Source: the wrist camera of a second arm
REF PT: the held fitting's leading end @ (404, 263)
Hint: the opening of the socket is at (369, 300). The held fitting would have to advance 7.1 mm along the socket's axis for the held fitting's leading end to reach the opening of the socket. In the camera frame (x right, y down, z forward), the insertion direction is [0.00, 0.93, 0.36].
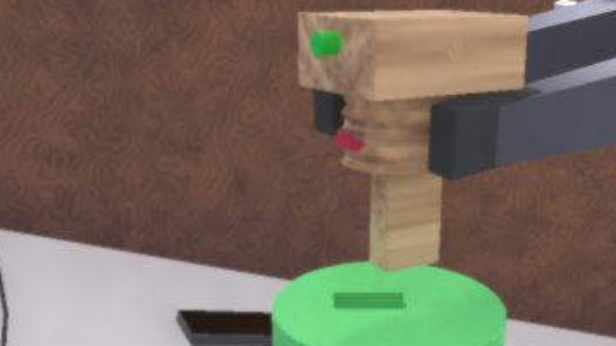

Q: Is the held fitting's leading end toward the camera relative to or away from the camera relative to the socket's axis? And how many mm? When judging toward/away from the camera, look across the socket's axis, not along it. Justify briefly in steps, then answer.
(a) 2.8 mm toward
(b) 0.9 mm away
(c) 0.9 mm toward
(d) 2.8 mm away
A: Tip at (404, 263), socket at (369, 300)
Gap along the axis ≈ 7.1 mm
Pushed straight in, it lands at (402, 296)
Its miss has a component of 5.9 px away from the camera
Scale that way ≈ 2.09 px/mm
Offset = 5.9 / 2.09 = 2.8 mm
Final answer: d
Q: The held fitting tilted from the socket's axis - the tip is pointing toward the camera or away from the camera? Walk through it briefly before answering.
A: Tip at (404, 263)
30 mm back along its center line: (409, 113)
If it were straight, that would be at (409, 116)
The difference has a component of 3.0 px away from the camera
At about 1.24 px/mm, that's 3.0 / 1.24 = 2.4 mm
Its back end leans asin(2.4 / 30) = 5° that way, so its tip points toward the camera
Final answer: Toward
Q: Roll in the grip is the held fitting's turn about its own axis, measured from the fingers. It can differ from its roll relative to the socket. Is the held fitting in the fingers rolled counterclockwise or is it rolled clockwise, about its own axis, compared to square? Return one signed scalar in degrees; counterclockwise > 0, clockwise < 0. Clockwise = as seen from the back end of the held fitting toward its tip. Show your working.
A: Across its tip, its midline runs from (379, 268) to (427, 258)
Square in the fingers, that would run from (381, 269) to (425, 258)
So it's rolled about 6° clockwise
Final answer: -6
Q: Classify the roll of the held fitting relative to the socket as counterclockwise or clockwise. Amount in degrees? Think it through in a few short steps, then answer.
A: Across its tip, its midline runs from (379, 268) to (427, 258)
Matched to the socket, that would run from (373, 263) to (434, 263)
So it's rolled about 32° counterclockwise
Final answer: Counterclockwise, 32°
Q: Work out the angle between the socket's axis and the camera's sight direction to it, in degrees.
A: 65°
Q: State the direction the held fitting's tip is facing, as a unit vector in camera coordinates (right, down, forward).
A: [-0.01, 0.96, 0.28]
